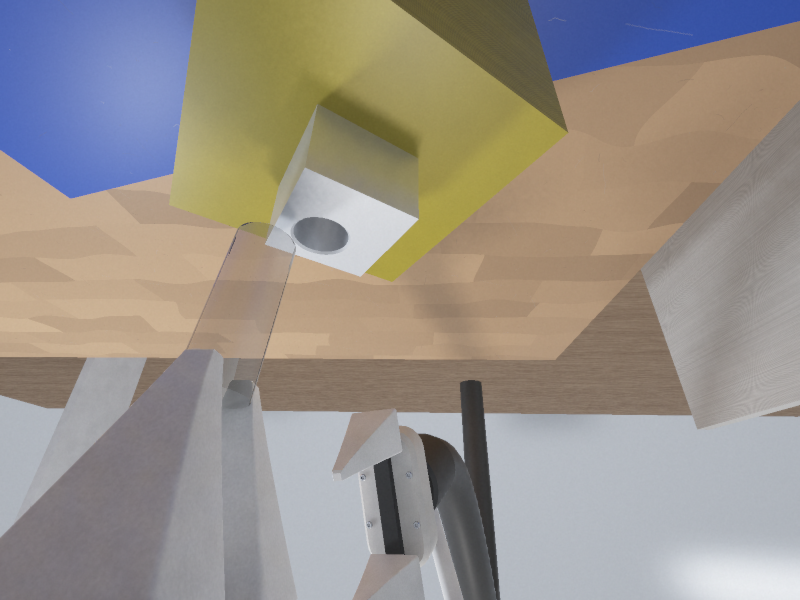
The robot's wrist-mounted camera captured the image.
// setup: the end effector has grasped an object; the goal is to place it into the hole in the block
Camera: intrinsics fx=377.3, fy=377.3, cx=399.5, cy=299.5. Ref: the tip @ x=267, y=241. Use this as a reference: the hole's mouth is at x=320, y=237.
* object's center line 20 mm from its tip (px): x=251, y=285
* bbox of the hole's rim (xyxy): [293, 218, 348, 253]
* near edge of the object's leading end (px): x=269, y=223
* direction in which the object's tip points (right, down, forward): [0.07, -0.83, 0.55]
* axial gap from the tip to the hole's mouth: 9.9 mm
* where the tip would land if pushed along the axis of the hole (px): x=272, y=220
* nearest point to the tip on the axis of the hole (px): x=317, y=257
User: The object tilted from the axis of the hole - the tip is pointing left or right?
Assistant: right
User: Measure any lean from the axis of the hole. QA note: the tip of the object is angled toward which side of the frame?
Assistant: Right
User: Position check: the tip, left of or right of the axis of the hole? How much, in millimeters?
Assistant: 18.9 mm left
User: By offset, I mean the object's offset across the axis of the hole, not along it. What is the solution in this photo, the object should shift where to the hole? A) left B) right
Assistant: B
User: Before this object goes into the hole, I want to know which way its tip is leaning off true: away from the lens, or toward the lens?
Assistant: Away from the lens
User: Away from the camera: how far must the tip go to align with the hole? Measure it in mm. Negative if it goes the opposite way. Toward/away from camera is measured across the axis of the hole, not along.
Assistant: 3.6
